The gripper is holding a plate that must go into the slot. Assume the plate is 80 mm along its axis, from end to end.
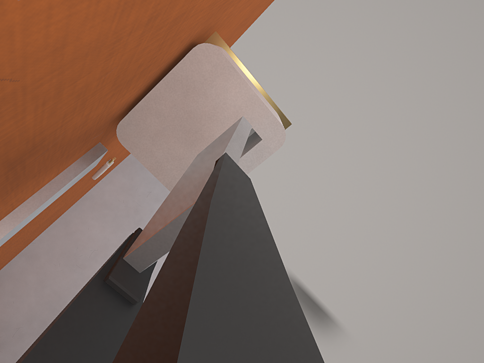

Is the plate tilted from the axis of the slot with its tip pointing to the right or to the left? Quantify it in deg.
right, 5°

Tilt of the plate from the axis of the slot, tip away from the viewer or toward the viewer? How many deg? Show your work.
Tip at (223, 140)
50 mm back along its center line: (196, 187)
If it were straight, that would be at (211, 178)
The difference has a component of 13.4 px away from the viewer
At about 2.72 px/mm, that's 13.4 / 2.72 = 4.9 mm
Its tail end leans asin(4.9 / 50) = 6° that way, so its tip points toward the viewer
Final answer: toward, 6°

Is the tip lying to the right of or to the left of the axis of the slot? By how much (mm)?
left, 6.4 mm

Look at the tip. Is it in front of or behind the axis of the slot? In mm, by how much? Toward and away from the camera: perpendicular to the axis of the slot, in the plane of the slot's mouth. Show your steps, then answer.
Tip at (223, 140), slot at (233, 153)
Gap along the axis ≈ 9.9 mm
Pushed straight in, it lands at (225, 136)
Its miss has a component of 15.0 px toward the viewer
Scale that way ≈ 1.88 px/mm
Offset = 15.0 / 1.88 = 8.0 mm
Final answer: in front, 8.0 mm
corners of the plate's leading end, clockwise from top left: (197, 154), (243, 115), (252, 126), (206, 164)
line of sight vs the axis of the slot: 17°
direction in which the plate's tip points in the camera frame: [0.13, -0.43, 0.89]
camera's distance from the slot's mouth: 16.6 cm
